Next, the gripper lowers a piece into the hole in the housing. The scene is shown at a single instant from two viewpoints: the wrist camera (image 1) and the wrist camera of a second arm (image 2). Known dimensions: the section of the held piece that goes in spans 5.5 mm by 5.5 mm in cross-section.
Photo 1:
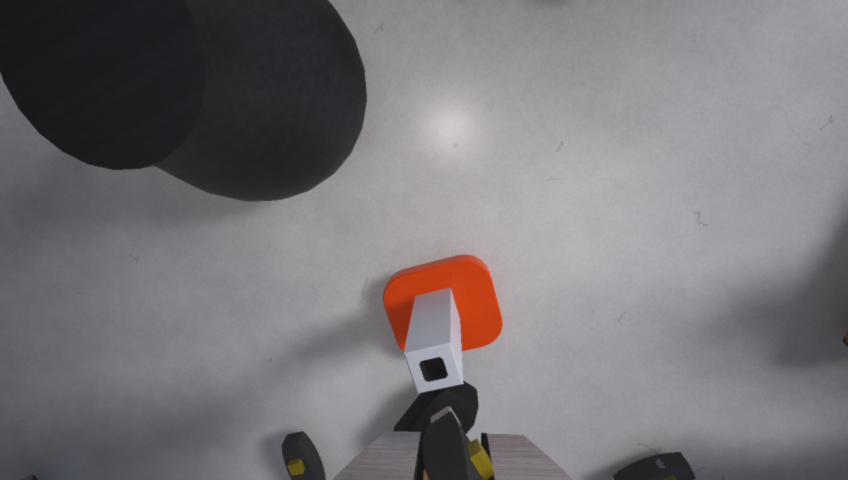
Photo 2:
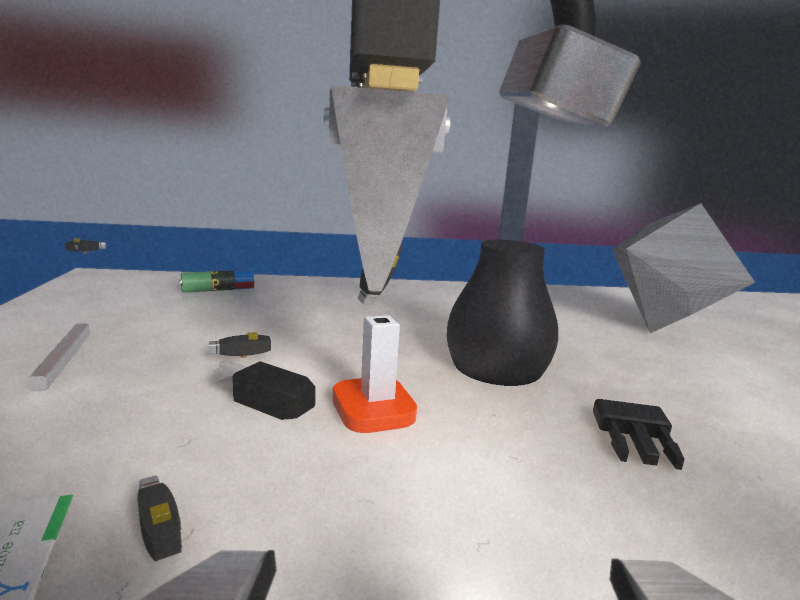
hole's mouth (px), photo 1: [433, 369]
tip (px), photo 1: [445, 421]
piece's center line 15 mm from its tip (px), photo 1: [452, 454]
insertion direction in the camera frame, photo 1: [0.06, -0.27, 0.96]
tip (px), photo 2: [365, 301]
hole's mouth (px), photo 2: [381, 320]
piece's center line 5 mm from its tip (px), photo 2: [369, 291]
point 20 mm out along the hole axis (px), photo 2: [384, 274]
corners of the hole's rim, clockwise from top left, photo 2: [372, 318], [386, 317], [390, 322], [376, 323]
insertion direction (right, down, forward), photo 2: [-0.06, 0.95, 0.30]
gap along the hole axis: 9.0 mm
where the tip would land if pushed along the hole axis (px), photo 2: [364, 322]
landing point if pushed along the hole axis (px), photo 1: [445, 395]
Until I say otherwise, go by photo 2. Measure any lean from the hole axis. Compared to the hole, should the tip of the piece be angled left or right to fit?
Right.
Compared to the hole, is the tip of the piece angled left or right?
Left.
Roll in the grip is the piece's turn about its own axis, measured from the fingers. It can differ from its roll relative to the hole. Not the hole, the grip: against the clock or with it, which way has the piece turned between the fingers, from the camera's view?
against
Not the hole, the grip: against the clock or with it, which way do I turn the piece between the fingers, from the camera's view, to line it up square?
with
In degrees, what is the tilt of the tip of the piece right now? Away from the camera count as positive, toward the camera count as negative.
+5°
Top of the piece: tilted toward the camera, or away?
Toward
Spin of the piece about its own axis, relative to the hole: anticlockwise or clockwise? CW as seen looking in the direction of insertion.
anticlockwise
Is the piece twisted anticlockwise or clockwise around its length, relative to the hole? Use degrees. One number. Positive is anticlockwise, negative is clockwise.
16
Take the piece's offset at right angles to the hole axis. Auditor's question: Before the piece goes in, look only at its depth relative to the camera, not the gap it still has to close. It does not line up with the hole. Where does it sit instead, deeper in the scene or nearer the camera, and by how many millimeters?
Nearer the camera, 3.4 mm
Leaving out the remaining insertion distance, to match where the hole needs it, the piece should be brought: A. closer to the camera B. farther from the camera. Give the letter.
B
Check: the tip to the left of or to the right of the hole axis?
left
